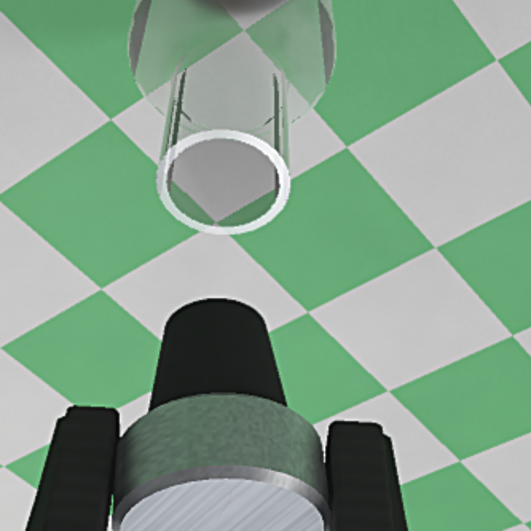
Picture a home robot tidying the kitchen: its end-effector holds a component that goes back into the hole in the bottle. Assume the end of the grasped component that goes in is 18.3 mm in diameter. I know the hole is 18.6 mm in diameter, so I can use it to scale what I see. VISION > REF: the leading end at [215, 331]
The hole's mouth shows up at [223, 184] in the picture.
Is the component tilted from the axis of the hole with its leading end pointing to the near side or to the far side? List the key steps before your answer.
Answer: If it were straight, the component would be seen about 48° from end-on
It's seen about 52° from end-on
Its rear end leans 52 - 48 = 4° to the far side, so its leading end points to the near side
So: Near side
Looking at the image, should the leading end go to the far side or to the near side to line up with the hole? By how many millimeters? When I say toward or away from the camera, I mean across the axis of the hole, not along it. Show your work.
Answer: Leading end at [215, 331], hole at [223, 184]
Gap along the axis ≈ 28.3 mm
Pushed straight in, it lands at [223, 201]
Its miss has a component of 17.4 px to the far side
Scale that way ≈ 4.74 px/mm
Offset = 17.4 / 4.74 = 3.7 mm
So: 3.7 mm to the near side
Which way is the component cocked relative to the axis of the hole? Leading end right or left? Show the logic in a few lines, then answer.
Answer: Leading end at [215, 331]
20 mm back along its center line: [219, 463]
If it were straight, that would be at [207, 456]
The difference has a component of 12.4 px right
At about 8.16 px/mm, that's 12.4 / 8.16 = 1.5 mm
Its rear end leans asin(1.5 / 20) = 4° that way, so its leading end points left
So: Left
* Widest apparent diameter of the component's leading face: 103 px
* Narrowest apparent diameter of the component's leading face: 65 px
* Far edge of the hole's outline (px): [220, 227]
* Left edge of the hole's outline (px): [166, 180]
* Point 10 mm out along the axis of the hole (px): [220, 225]
